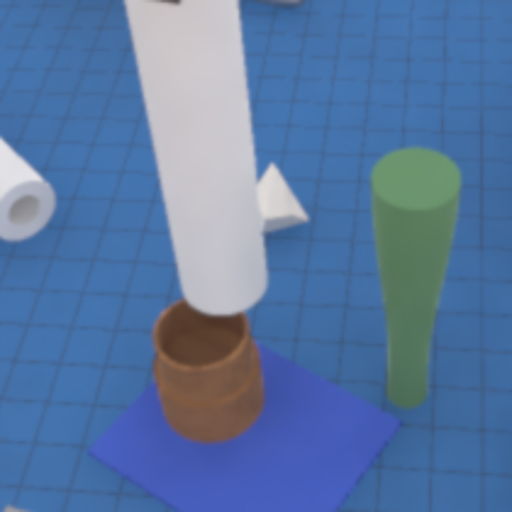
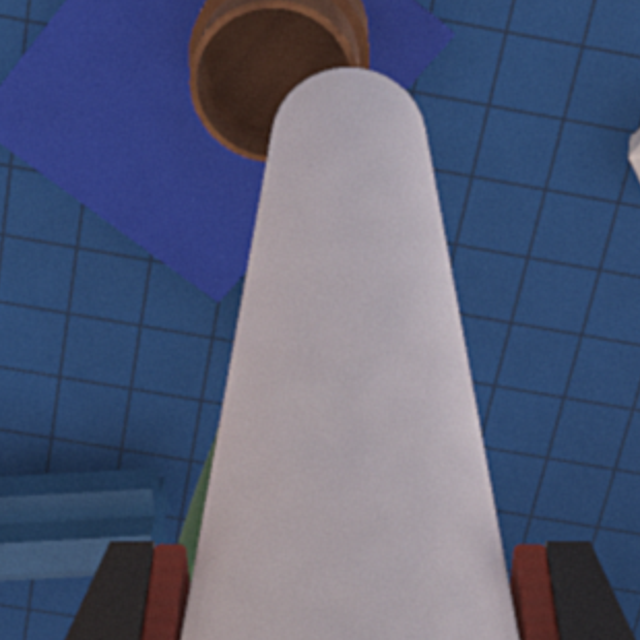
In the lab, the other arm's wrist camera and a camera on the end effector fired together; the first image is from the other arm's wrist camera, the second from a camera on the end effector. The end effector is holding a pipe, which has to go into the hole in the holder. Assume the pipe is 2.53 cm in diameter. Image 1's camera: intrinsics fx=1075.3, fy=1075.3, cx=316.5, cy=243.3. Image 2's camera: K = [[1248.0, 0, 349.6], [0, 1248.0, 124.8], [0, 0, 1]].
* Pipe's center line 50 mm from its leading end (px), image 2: x=349, y=271
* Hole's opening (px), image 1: x=200, y=330
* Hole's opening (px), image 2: x=274, y=83
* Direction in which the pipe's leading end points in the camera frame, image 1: [0.04, 0.68, 0.73]
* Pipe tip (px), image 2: x=348, y=141
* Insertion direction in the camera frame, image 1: [0.04, 0.68, 0.73]
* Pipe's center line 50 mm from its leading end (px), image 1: x=205, y=157
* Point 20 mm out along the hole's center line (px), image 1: x=192, y=286
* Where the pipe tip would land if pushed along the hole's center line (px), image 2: x=348, y=129
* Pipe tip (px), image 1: x=224, y=281
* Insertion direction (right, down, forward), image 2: [0.00, -0.32, 0.95]

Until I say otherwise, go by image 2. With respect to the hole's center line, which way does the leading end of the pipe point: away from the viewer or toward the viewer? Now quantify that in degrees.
0.0°
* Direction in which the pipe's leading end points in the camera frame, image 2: [0.00, -0.32, 0.95]
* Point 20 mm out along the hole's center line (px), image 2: x=266, y=121

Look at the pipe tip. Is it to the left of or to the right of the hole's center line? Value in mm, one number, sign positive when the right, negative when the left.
13

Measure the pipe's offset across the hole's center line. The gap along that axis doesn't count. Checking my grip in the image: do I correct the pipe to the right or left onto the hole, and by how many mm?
Left, 13 mm
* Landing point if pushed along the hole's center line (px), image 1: x=226, y=295

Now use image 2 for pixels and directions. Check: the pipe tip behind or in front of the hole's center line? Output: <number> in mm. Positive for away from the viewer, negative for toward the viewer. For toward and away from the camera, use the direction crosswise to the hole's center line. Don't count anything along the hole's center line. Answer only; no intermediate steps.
7

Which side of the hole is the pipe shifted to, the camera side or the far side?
The far side, 7 mm.
